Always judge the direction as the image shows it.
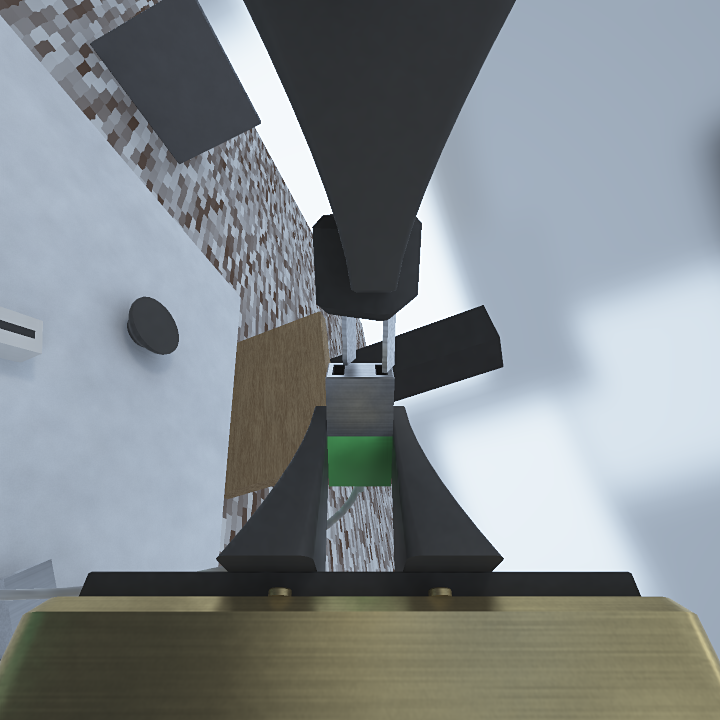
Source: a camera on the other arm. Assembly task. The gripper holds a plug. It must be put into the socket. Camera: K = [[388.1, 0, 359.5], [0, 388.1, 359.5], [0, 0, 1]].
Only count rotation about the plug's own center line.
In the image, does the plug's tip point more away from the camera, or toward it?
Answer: Away
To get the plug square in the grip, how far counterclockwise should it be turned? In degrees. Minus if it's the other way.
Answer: +24.6
